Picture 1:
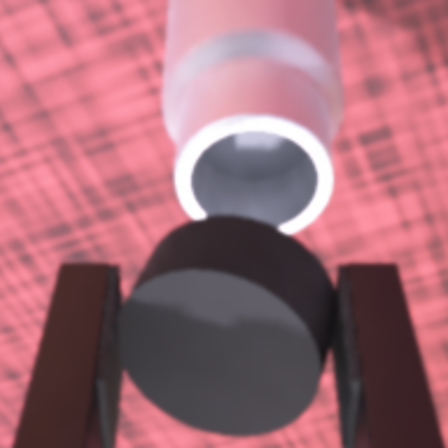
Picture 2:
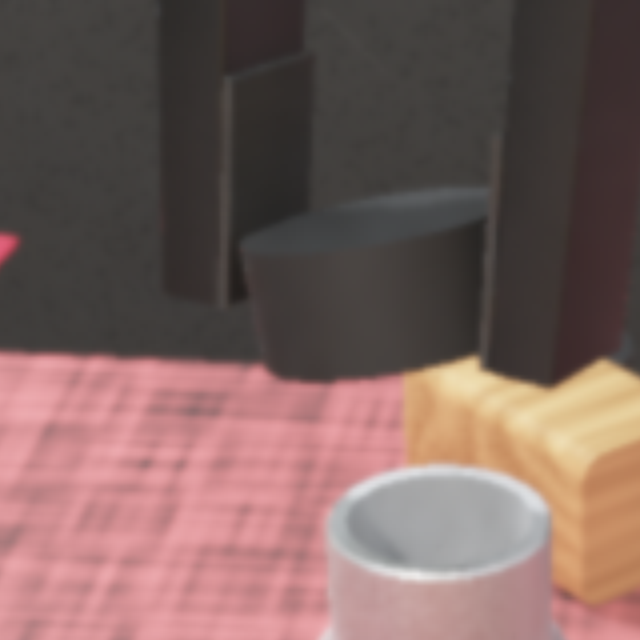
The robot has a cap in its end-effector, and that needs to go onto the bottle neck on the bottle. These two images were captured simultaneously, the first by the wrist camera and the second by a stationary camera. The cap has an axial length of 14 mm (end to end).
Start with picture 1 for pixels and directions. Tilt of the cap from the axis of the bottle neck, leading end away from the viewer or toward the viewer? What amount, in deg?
8° away
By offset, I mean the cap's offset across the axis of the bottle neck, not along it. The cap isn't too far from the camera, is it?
Yes, it is.
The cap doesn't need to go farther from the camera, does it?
No, it doesn't.
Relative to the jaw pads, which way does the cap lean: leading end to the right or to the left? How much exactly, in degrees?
15° right
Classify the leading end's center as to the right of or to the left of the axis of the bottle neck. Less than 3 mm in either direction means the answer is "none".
none
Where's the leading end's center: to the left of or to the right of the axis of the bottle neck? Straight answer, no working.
left
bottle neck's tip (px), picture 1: [254, 182]
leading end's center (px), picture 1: [240, 299]
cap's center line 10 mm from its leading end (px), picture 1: [223, 340]
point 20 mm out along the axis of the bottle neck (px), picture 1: [255, 267]
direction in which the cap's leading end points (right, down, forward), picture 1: [0.26, -0.62, 0.74]
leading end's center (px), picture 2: [401, 345]
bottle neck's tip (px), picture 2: [439, 518]
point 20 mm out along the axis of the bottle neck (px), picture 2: [435, 362]
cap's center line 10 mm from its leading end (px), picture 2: [384, 257]
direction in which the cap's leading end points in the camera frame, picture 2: [0.17, 0.94, 0.29]
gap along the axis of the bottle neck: 23.2 mm
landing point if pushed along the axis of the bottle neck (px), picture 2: [406, 527]
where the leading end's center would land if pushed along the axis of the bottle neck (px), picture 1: [240, 200]
